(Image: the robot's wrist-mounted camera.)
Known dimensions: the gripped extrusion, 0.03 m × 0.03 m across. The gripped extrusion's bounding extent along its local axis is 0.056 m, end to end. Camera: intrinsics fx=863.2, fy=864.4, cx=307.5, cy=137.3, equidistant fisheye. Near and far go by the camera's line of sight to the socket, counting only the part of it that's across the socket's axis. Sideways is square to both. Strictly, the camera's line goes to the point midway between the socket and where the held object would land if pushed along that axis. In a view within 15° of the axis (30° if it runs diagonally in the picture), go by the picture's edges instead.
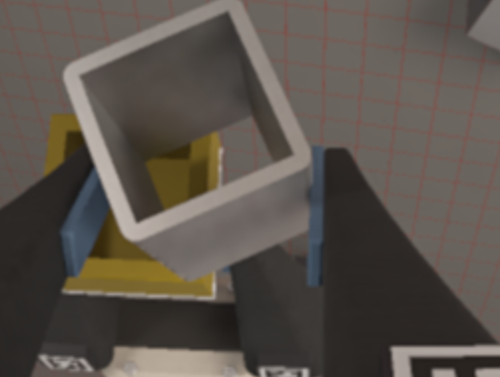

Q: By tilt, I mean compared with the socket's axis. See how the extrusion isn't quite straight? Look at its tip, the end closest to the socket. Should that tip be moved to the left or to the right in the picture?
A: Left

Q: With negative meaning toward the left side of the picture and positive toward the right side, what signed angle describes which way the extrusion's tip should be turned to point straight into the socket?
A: -2°

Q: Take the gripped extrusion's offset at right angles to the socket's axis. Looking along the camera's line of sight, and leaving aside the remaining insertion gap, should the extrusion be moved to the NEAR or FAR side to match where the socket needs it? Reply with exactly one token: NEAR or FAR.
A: FAR

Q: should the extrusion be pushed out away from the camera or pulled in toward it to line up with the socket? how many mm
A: pushed out away from the camera, 14.7 mm

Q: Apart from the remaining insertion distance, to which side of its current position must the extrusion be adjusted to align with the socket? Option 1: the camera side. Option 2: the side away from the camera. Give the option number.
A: 2

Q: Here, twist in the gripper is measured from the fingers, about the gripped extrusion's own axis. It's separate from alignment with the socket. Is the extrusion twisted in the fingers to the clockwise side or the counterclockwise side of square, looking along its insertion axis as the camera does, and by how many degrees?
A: the counterclockwise side, 25 degrees

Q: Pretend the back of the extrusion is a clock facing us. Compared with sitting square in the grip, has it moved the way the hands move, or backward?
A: It has moved backward, 25°.

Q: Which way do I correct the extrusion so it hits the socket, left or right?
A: left

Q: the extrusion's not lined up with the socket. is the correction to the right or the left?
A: to the left

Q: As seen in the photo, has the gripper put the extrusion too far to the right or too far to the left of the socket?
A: It has put it too far to the right.

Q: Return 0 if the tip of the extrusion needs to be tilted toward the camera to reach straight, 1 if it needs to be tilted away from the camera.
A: 0

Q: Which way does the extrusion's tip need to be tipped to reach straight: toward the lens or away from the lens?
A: Toward the lens, by 3°.

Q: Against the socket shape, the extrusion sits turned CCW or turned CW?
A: CCW

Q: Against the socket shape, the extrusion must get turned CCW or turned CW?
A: CW

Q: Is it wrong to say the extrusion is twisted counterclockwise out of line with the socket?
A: No
